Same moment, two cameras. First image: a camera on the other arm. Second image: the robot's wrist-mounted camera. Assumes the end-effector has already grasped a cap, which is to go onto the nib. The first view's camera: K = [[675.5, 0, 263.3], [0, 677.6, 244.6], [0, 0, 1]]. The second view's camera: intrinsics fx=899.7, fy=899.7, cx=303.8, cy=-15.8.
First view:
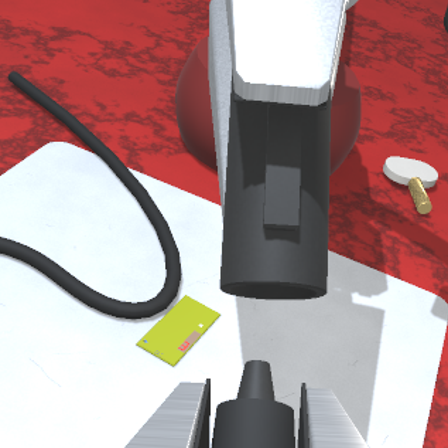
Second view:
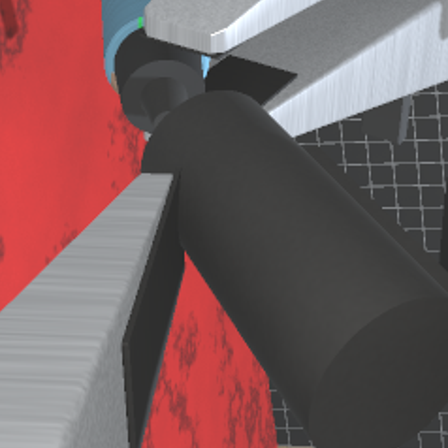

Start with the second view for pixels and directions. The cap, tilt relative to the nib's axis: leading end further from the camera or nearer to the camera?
Nearer
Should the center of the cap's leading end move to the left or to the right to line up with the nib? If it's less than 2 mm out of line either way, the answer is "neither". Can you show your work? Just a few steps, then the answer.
Leading end at (207, 152), nib at (168, 124)
Gap along the axis ≈ 12.0 mm
Pushed straight on, it lands at (196, 109)
Its miss has a component of 31.0 px to the right
Scale that way ≈ 6.84 px/mm
Offset = 31.0 / 6.84 = 4.5 mm
Answer: Left
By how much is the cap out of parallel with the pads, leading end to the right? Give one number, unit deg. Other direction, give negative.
-32
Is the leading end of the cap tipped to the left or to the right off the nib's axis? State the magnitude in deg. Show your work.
Leading end at (207, 152)
30 mm back along its center line: (318, 288)
If it were straight, that would be at (242, 303)
The difference has a component of 78.5 px to the right
At about 9.31 px/mm, that's 78.5 / 9.31 = 8.4 mm
Its tail end leans asin(8.4 / 30) = 16° that way, so its leading end points to the left
Answer: 16° left
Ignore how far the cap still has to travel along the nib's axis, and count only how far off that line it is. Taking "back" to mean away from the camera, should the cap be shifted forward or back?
back
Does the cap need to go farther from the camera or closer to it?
Farther from the camera, by 1.4 mm.
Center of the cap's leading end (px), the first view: (273, 292)
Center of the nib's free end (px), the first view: (257, 364)
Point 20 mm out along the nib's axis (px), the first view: (262, 263)
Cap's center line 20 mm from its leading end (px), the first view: (277, 185)
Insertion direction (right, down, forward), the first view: [-0.04, 0.87, -0.49]
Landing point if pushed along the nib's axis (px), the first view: (270, 356)
